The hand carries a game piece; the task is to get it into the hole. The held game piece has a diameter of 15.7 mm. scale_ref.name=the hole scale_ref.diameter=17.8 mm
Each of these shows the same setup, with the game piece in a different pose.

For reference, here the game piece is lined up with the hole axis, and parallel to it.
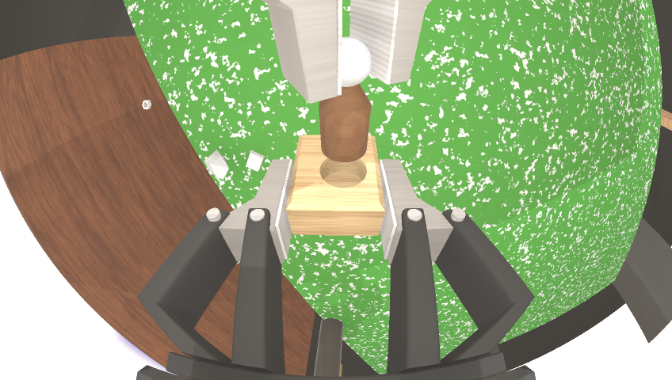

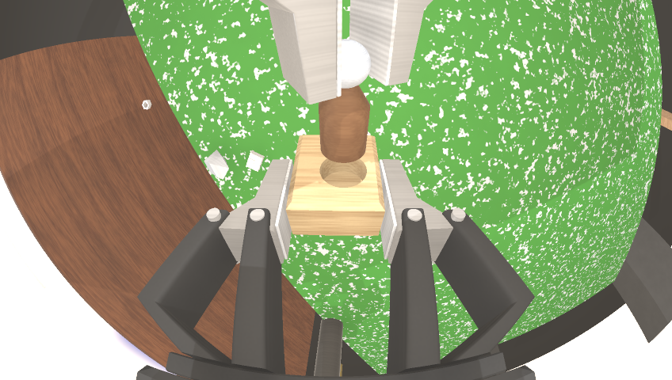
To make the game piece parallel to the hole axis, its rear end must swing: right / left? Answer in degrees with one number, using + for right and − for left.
0

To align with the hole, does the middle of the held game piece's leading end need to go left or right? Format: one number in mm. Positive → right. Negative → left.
0
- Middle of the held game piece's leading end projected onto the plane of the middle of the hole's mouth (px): (342, 168)
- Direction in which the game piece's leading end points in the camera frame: [0.00, 0.64, 0.77]

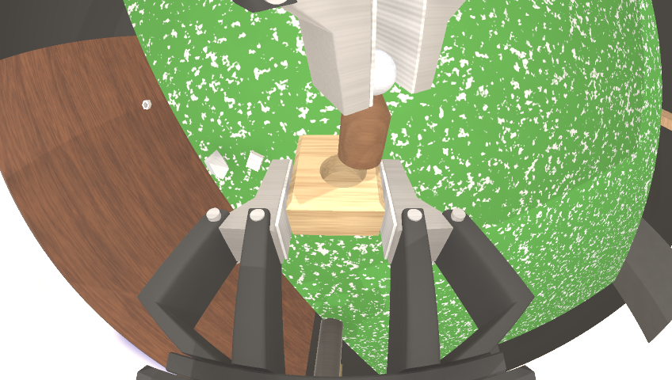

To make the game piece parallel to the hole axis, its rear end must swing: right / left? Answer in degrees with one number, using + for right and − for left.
-3

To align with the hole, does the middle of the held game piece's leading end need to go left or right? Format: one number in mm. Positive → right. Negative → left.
-6
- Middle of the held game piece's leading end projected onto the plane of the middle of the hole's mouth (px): (358, 170)
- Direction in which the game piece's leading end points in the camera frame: [-0.06, 0.70, 0.71]

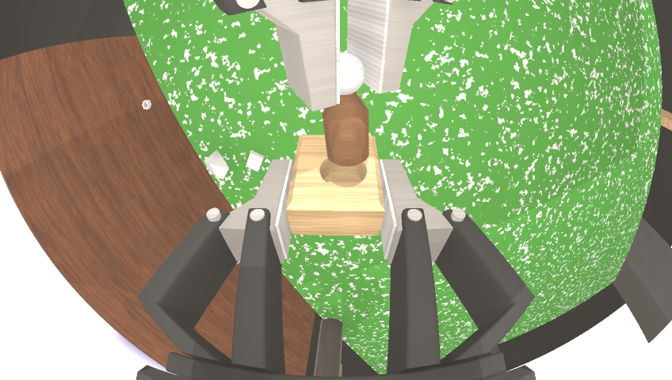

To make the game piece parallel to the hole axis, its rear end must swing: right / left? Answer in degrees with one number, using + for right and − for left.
+5

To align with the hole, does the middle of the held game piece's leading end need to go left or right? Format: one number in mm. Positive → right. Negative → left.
-2
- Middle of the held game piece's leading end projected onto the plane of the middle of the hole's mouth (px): (347, 162)
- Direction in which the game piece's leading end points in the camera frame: [0.08, 0.74, 0.67]

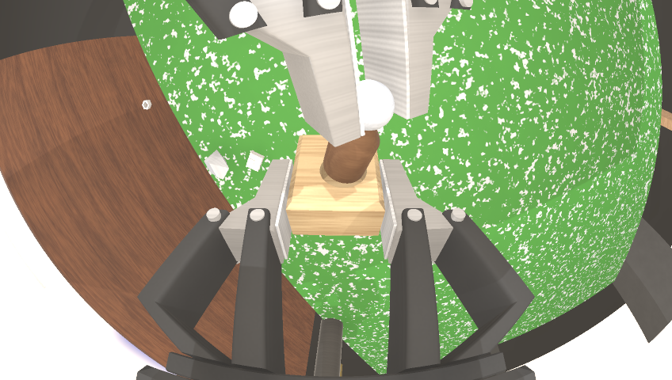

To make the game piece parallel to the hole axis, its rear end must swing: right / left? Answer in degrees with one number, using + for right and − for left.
-12

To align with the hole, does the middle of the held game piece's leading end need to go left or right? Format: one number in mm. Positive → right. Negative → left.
0
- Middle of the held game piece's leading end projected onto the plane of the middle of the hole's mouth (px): (343, 169)
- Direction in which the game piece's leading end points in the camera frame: [-0.19, 0.45, 0.88]

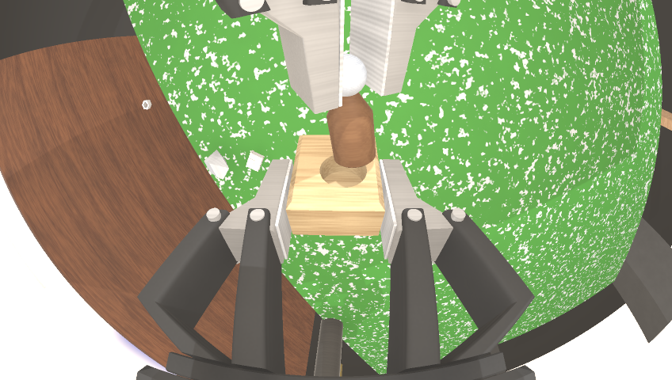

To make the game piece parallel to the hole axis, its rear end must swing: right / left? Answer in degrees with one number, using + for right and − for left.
+9

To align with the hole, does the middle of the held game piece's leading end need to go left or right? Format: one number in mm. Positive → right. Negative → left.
-4
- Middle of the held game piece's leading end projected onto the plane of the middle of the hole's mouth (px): (354, 163)
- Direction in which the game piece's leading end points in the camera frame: [0.14, 0.74, 0.66]

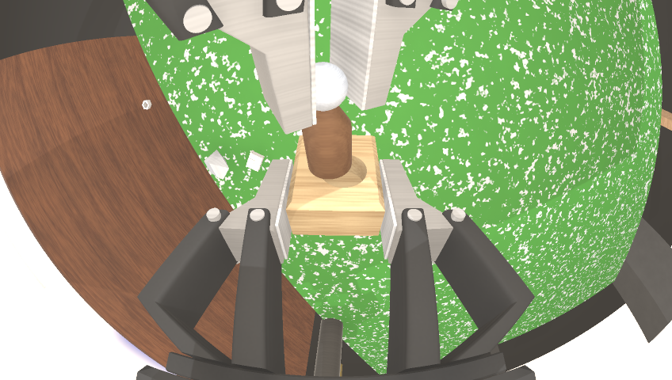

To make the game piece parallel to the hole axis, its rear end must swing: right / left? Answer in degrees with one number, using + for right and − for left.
+3

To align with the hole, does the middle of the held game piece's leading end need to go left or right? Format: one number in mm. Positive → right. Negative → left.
+5
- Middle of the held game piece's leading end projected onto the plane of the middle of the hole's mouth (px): (330, 171)
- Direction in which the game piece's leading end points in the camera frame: [0.05, 0.62, 0.78]

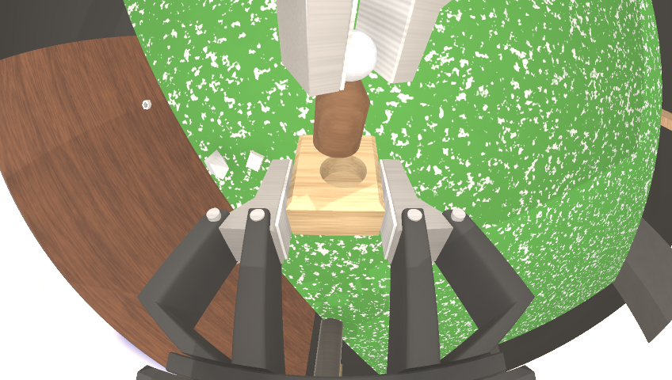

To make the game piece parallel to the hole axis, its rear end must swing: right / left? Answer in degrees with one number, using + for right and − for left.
-7

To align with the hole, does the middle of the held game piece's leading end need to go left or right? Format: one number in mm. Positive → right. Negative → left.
+3
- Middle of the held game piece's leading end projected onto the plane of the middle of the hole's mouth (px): (336, 171)
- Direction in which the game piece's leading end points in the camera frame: [-0.11, 0.59, 0.80]
